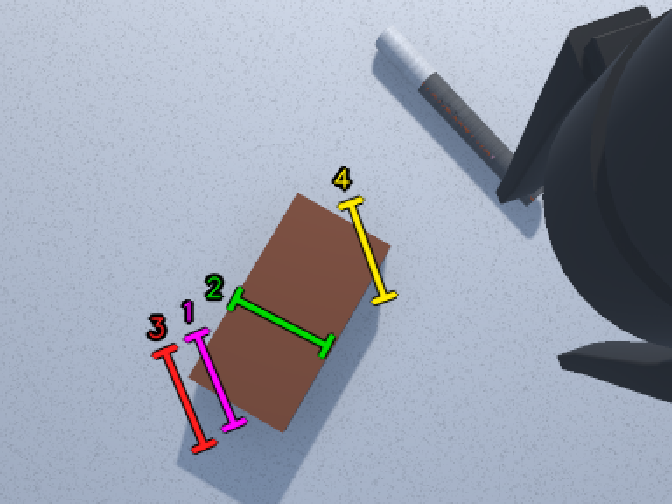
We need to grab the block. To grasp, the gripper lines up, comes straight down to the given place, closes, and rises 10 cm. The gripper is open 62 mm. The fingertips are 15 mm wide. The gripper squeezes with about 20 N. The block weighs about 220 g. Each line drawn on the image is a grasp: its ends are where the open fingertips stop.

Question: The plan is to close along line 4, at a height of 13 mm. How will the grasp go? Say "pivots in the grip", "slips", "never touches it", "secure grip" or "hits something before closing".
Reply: slips
